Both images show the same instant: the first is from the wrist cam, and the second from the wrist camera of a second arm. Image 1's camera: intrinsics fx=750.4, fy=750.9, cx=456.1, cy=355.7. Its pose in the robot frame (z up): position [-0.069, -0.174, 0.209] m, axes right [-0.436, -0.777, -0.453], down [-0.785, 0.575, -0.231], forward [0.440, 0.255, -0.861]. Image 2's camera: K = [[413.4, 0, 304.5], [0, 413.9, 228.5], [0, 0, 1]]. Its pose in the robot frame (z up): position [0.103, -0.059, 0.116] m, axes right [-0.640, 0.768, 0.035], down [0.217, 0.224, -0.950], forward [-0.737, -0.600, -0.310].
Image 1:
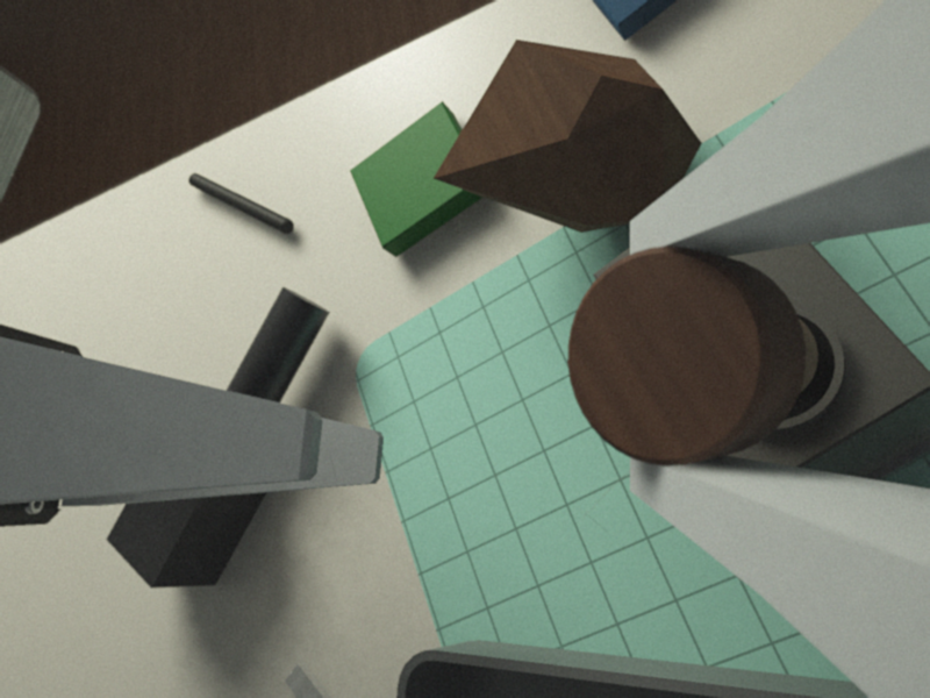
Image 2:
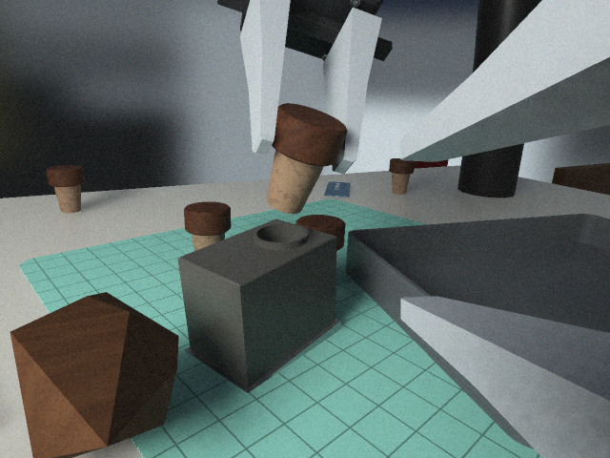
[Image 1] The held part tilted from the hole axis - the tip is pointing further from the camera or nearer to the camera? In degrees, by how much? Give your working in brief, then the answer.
Tip at x=767, y=356
30 mm back along its center line: x=694, y=356
If it were straight, that would be at x=738, y=296
The difference has a component of 31.4 px nearer to the camera
At about 6.29 px/mm, that's 31.4 / 6.29 = 5.0 mm
Its tail end leans asin(5.0 / 30) = 10° that way, so its tip points further from the camera
Final answer: Further, 10°
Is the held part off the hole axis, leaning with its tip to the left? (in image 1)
No
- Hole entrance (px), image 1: x=770, y=364
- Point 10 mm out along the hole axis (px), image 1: x=762, y=349
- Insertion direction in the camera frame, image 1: [0.49, 0.29, 0.82]
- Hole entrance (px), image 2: x=281, y=232
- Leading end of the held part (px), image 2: x=284, y=204
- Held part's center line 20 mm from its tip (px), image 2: x=297, y=165
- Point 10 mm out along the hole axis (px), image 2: x=280, y=212
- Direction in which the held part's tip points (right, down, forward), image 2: [-0.31, 0.83, 0.47]
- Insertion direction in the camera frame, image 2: [0.01, 0.93, 0.37]
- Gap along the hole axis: 13.3 mm
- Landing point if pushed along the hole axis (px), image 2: x=285, y=231
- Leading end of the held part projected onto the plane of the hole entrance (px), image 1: x=777, y=376
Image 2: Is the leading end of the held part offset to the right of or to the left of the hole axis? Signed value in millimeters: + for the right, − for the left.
2.1
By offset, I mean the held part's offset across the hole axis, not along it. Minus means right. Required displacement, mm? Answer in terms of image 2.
2.1 mm
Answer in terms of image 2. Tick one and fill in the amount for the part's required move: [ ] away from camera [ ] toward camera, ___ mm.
Toward camera, 1.8 mm
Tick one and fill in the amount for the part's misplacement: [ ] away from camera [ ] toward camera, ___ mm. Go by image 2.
Away from camera, 1.8 mm
